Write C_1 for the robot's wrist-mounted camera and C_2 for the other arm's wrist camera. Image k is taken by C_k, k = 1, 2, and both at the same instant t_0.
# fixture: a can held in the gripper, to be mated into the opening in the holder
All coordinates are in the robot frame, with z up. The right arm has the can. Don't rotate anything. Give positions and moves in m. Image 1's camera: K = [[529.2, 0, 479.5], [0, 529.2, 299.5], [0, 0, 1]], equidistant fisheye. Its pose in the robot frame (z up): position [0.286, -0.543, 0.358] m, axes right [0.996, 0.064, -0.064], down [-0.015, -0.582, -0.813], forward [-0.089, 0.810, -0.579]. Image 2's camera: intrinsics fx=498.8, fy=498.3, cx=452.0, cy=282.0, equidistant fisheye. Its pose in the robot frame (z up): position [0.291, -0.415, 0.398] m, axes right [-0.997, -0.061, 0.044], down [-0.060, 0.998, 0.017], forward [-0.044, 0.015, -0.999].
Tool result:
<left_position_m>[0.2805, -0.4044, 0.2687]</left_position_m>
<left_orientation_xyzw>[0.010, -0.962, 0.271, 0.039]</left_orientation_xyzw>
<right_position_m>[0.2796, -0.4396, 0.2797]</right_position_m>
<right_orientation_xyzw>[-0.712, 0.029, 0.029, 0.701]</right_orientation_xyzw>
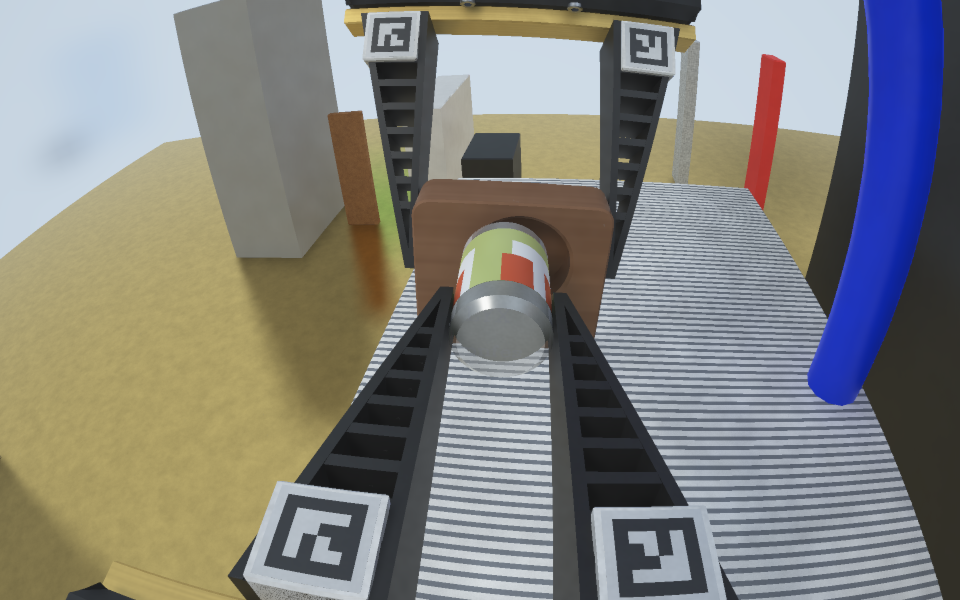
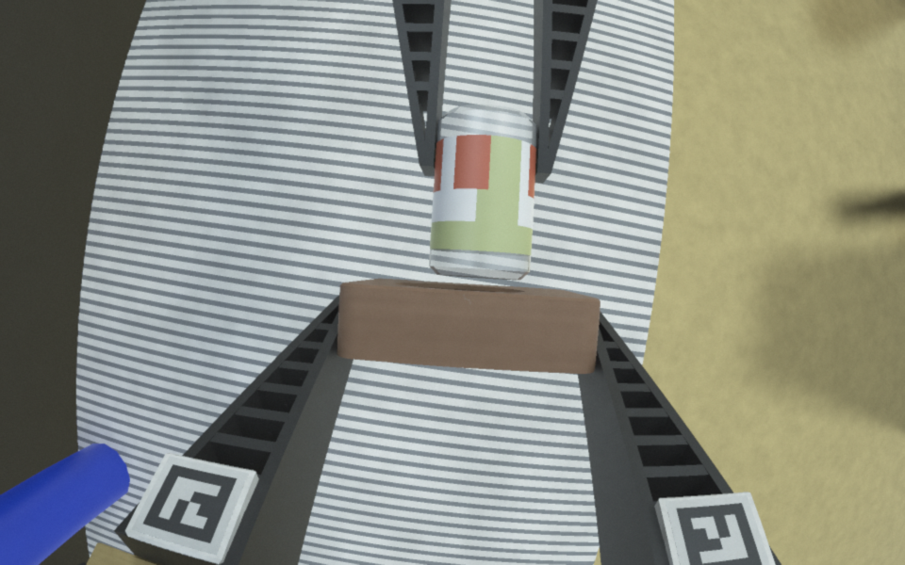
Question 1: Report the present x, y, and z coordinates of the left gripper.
[0.2805, -0.4044, 0.2687]
